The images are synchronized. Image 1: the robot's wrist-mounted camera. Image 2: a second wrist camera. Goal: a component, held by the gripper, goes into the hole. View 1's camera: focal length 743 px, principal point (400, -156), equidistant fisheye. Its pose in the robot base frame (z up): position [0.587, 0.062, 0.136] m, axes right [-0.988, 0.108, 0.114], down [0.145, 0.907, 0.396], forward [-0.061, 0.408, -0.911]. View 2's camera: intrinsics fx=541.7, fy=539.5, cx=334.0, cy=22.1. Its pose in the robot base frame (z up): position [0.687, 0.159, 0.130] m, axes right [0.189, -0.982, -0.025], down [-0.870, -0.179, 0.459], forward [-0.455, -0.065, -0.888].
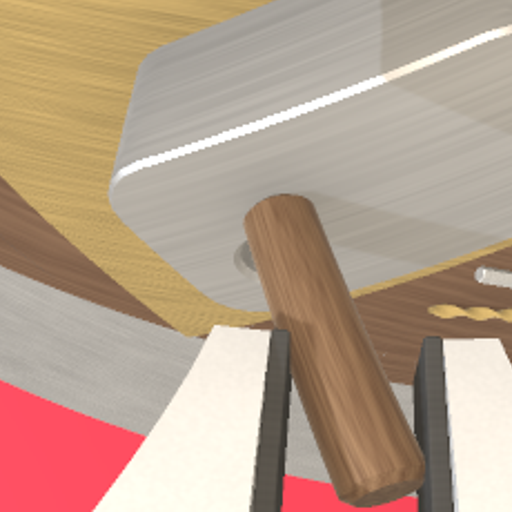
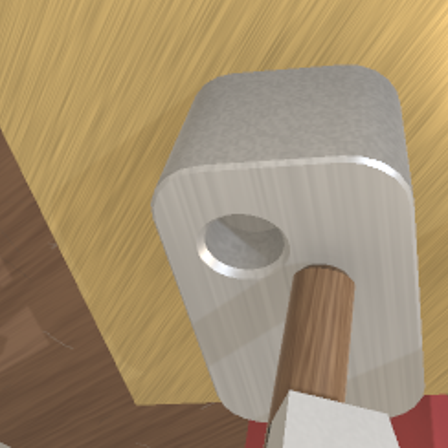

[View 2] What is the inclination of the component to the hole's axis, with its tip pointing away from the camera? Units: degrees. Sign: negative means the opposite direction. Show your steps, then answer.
Tip at (324, 275)
10 mm back along its center line: (316, 338)
If it were straight, that would be at (322, 330)
The difference has a component of 9.9 px farther from the camera
At about 3.96 px/mm, that's 9.9 / 3.96 = 2.5 mm
Its rear end leans asin(2.5 / 10) = 14° that way, so its tip points closer to the camera
Answer: -14
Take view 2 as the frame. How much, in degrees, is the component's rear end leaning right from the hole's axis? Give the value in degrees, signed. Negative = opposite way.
-4
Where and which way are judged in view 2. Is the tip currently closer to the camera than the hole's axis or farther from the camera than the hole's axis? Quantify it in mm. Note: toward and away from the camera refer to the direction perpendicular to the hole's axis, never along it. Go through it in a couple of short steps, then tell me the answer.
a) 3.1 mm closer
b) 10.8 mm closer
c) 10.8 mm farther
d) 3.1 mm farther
View 2: tip at (324, 275), hole at (243, 247)
View 1: tip at (277, 212), hole at (284, 261)
Let g be the gap along the axis, d the offset away from view 2's camera, and s the offset to the right in view 2
s ≈ 14.5 mm
In view 2 it looks 2.0 mm out along the axis: 0.78 g + 0.63 d - 0.06 s = 2.0
In view 1 it looks -0.9 mm across the axis (right is positive): 0.96 d - 0.27 s = -0.9
Solving: g = 1.1 mm, d = 3.1 mm
Answer: d
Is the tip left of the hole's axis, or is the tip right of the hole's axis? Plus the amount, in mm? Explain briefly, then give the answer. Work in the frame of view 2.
Tip at (324, 275), hole at (243, 247)
Gap along the axis ≈ 1.2 mm
Pushed straight in, it lands at (325, 269)
Its miss has a component of 83.8 px right
Scale that way ≈ 5.79 px/mm
Offset = 83.8 / 5.79 = 14.5 mm
Answer: 14.5 mm right
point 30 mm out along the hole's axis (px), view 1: (287, 430)
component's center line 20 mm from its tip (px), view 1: (318, 324)
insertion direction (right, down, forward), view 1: [-0.11, -0.40, 0.91]
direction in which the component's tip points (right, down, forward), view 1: [-0.36, -0.39, 0.85]
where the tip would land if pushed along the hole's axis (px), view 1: (277, 205)
